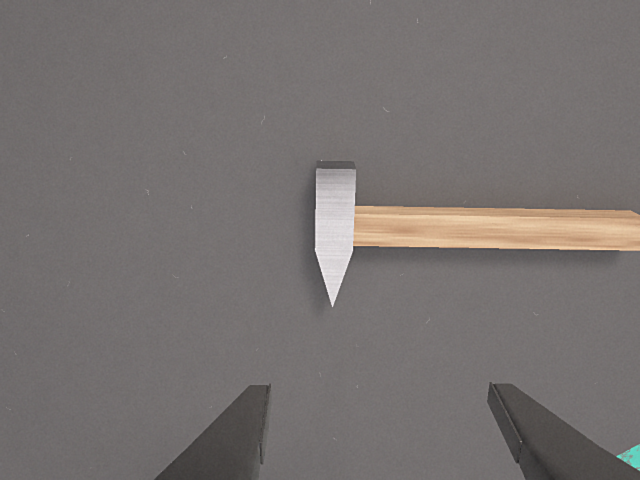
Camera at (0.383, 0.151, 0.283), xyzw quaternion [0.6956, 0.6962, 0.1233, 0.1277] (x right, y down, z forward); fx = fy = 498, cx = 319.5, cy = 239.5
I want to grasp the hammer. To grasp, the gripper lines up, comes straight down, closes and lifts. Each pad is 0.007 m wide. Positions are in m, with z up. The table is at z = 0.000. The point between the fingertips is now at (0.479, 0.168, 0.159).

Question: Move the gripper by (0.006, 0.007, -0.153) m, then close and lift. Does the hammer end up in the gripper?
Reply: No

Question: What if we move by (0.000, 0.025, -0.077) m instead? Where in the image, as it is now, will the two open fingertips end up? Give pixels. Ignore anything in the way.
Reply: (345, 283) and (491, 282)

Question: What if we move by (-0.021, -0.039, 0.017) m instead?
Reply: (109, 367) and (365, 366)

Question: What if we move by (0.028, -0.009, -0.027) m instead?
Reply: (257, 409) and (432, 408)

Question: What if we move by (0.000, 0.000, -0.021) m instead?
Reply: (277, 354) and (469, 353)
